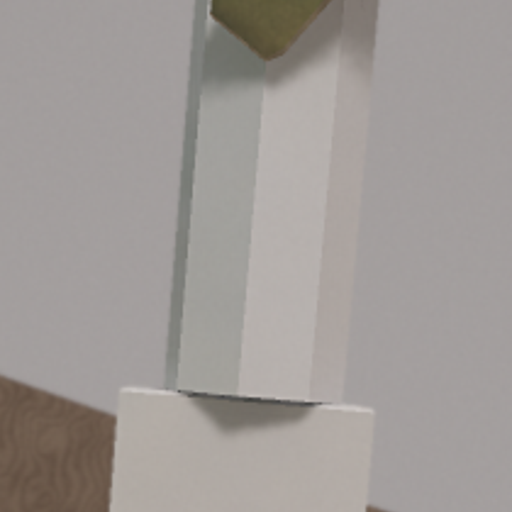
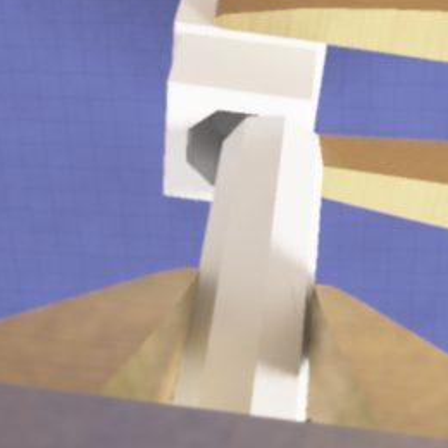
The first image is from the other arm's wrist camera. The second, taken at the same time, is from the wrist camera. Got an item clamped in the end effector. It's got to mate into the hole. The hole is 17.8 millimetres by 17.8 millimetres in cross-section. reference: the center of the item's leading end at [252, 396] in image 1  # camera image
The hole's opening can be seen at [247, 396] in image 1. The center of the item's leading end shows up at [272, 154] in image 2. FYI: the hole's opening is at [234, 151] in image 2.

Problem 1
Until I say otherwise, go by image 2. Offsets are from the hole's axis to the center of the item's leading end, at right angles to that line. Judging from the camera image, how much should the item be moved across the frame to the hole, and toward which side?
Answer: 7 mm toward the left
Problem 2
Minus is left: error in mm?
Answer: 7 mm
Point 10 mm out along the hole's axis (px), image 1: [255, 304]
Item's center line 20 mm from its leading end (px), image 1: [268, 202]
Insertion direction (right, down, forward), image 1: [-0.09, 0.99, 0.09]
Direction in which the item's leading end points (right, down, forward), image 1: [-0.09, 0.99, 0.09]
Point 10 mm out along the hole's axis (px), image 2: [228, 184]
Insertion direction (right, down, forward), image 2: [0.07, -0.67, 0.74]
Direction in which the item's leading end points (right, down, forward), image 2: [0.07, -0.67, 0.74]
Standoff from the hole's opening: 0 mm
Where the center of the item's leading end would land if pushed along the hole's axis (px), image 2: [272, 154]
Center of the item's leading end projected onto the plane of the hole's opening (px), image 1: [251, 397]
